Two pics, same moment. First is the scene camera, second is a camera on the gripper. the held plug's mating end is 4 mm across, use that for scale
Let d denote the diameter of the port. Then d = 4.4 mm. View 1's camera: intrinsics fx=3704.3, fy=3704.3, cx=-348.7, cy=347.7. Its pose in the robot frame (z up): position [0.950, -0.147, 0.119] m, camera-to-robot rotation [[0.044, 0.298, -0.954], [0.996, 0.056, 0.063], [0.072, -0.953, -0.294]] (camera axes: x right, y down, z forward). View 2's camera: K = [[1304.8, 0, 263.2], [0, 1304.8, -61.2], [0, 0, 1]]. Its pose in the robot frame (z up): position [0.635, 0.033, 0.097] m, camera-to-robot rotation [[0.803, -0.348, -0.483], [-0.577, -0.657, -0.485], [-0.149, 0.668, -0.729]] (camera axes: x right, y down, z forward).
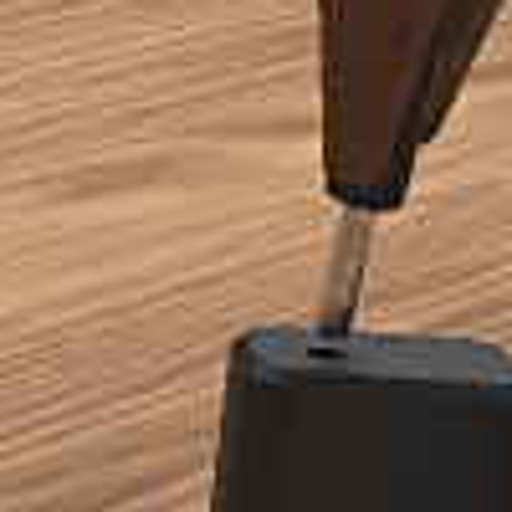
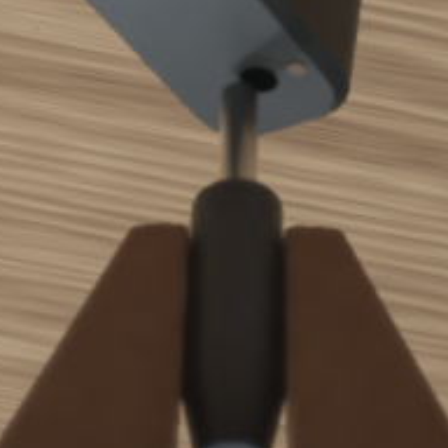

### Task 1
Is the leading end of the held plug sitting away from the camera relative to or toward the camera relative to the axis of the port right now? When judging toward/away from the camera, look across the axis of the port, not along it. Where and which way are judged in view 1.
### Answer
away
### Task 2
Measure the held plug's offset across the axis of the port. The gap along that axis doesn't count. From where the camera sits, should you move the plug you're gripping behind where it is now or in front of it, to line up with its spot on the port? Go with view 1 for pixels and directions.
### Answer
In front
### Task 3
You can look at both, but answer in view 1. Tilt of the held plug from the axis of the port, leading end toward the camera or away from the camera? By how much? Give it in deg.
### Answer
away, 11°
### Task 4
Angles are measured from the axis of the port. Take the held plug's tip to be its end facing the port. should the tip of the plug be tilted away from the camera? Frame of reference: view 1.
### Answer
no
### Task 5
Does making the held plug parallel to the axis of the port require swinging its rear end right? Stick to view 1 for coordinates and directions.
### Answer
no
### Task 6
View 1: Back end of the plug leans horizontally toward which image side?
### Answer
Right
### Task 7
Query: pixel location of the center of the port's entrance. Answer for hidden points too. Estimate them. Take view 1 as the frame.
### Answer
(326, 354)
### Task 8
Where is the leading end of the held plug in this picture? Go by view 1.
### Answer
(330, 335)
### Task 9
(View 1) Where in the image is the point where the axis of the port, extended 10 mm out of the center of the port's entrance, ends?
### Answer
(337, 268)
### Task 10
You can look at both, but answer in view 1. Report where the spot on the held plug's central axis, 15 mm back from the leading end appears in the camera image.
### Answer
(358, 217)
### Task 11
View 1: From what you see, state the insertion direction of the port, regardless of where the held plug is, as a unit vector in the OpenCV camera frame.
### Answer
[-0.07, 0.95, 0.29]
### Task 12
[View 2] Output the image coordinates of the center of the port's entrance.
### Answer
(259, 79)
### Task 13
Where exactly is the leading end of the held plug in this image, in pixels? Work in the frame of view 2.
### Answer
(239, 92)
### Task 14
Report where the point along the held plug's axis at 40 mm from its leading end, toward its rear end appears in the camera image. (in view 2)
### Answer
(233, 401)
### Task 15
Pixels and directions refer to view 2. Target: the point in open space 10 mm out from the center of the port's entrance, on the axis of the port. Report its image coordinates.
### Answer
(244, 150)
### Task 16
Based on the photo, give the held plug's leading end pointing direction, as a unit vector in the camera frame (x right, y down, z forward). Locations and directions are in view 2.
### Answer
[0.00, -0.55, 0.83]
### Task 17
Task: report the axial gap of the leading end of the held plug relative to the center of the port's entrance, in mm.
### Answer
1.7 mm
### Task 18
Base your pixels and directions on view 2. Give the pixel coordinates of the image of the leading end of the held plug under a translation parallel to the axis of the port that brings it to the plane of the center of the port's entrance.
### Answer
(242, 80)
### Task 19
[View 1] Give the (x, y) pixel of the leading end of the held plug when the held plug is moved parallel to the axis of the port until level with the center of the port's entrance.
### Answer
(328, 349)
